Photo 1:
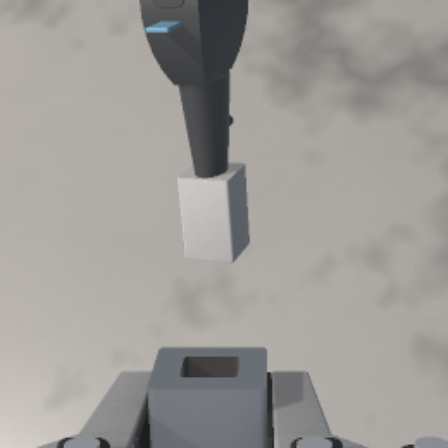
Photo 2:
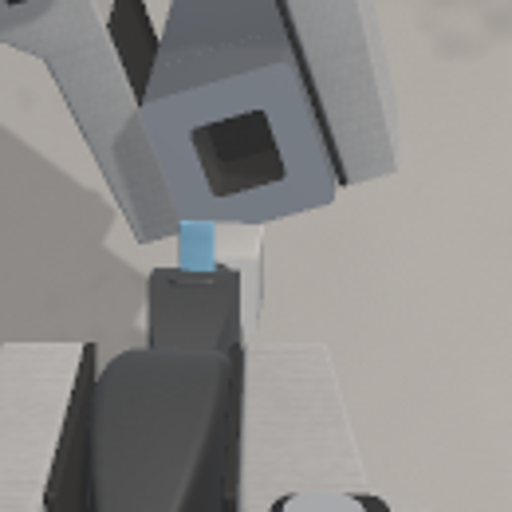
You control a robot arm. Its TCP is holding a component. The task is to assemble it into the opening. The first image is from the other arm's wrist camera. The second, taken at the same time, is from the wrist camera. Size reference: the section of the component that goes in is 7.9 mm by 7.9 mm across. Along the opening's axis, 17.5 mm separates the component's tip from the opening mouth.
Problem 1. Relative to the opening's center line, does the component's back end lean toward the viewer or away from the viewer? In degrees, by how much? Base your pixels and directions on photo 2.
10° toward
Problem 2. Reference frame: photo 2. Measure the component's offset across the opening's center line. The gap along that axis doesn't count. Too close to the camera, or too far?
Too far.
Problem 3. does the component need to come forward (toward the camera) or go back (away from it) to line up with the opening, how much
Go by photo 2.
forward, 4 mm
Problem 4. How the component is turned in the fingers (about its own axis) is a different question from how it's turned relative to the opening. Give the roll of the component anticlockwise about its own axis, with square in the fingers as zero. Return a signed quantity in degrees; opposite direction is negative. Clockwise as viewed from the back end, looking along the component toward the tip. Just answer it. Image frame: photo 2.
0
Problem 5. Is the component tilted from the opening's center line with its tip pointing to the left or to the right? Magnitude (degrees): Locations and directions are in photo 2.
2° right
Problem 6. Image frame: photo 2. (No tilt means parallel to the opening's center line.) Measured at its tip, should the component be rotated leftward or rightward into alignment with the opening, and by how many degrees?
Leftward, 2°
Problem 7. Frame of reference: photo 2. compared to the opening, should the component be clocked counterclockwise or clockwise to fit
counterclockwise
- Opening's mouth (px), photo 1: (210,366)
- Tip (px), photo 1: (218,251)
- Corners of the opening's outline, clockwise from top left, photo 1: (184,356), (239,356), (237,377), (179,377)
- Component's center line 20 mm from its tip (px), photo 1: (207,120)
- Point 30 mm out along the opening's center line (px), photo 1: (205,172)
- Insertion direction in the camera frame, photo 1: [0.00, 0.93, 0.37]
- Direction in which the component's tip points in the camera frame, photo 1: [0.05, 0.85, 0.52]
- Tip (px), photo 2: (227,258)
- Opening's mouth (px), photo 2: (238,154)
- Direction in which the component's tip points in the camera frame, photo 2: [0.09, -0.34, 0.93]
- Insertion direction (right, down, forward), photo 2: [0.08, -0.50, 0.86]
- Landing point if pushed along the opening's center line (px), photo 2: (238,188)
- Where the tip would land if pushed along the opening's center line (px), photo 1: (220,357)
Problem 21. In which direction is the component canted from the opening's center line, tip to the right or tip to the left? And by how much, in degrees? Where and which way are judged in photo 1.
3° right
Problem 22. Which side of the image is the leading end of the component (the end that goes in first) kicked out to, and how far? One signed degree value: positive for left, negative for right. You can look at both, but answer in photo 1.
-3°
